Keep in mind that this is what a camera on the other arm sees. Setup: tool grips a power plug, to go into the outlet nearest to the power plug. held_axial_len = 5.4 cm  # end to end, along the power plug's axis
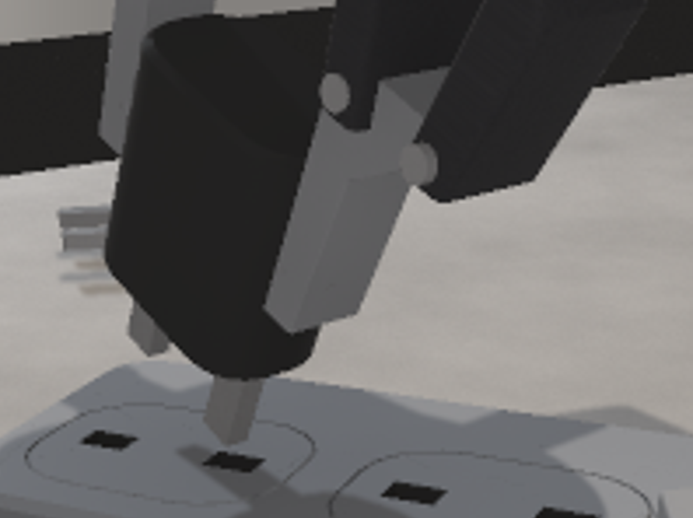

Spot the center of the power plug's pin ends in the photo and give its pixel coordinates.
(184, 387)
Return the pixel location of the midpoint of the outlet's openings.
(170, 450)
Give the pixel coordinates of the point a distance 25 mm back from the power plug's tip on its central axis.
(217, 258)
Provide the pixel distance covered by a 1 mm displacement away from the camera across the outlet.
2.5
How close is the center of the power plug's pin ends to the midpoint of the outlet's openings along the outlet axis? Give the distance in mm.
8.1 mm
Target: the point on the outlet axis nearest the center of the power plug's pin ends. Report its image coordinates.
(168, 401)
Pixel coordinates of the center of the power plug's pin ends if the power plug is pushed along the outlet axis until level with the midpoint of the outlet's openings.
(186, 436)
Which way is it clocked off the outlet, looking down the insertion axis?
Clockwise
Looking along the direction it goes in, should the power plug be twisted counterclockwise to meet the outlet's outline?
Yes.
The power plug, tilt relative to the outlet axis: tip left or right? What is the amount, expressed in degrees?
12.3° left
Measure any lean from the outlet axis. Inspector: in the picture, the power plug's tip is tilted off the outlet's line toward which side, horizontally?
Left
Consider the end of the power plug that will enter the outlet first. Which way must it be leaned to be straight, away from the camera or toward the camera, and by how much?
Toward the camera, 20.6°
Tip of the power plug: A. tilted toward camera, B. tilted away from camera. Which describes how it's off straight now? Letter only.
B
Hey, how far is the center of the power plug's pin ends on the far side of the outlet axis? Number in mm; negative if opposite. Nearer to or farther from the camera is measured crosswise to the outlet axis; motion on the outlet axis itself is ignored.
5.7
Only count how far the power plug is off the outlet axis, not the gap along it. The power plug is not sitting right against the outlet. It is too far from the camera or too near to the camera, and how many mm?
Too far from the camera, by 5.7 mm.
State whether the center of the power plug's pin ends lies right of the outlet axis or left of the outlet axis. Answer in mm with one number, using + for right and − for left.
2.6
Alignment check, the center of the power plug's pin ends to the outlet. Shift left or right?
left
